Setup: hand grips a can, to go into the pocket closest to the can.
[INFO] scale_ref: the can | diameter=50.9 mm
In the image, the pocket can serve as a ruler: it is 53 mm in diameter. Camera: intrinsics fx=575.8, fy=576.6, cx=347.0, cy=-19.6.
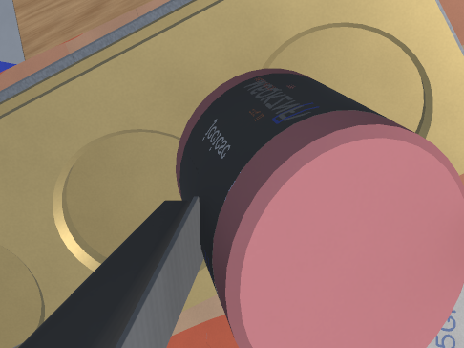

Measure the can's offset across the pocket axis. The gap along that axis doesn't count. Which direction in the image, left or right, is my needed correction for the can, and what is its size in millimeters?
Right, 23 mm
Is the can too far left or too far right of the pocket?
left
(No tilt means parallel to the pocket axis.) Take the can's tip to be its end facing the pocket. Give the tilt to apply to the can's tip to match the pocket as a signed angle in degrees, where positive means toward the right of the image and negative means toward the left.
+20°
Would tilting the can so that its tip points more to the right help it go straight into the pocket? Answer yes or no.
yes
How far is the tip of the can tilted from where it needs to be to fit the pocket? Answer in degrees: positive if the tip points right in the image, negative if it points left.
-20°
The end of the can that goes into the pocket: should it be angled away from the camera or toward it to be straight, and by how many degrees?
Toward the camera, 13°
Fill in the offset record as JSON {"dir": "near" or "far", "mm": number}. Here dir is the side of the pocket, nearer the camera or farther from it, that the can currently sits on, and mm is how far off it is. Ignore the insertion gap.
{"dir": "far", "mm": 9}
